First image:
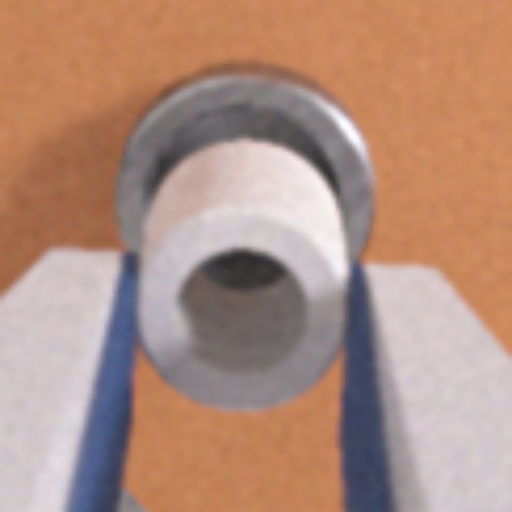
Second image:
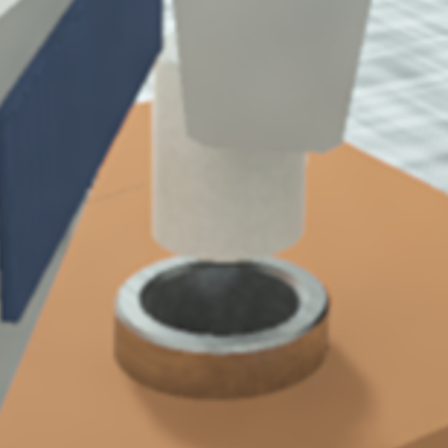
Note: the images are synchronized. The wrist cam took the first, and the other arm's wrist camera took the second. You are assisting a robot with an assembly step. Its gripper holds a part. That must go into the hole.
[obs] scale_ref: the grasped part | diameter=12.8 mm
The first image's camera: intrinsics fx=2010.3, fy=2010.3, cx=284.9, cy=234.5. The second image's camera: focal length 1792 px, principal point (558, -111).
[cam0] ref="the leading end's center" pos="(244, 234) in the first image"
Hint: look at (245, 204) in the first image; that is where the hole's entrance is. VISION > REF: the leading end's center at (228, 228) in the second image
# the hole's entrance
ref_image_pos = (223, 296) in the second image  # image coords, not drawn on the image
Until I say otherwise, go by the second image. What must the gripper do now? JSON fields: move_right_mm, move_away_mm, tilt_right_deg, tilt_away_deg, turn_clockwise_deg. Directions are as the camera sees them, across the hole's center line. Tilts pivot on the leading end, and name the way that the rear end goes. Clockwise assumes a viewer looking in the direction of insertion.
{"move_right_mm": -0.2, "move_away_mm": 0.0, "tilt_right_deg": 1, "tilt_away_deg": 0, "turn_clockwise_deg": 0}
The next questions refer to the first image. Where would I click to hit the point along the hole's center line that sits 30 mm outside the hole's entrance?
(238, 359)
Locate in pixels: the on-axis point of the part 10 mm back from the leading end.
(242, 279)
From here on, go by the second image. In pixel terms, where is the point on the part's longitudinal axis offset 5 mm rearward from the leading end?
(229, 173)
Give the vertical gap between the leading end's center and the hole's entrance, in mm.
6.3
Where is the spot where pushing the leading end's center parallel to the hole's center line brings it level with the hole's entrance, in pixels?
(226, 296)
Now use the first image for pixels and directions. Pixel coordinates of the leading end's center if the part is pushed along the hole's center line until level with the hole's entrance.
(245, 207)
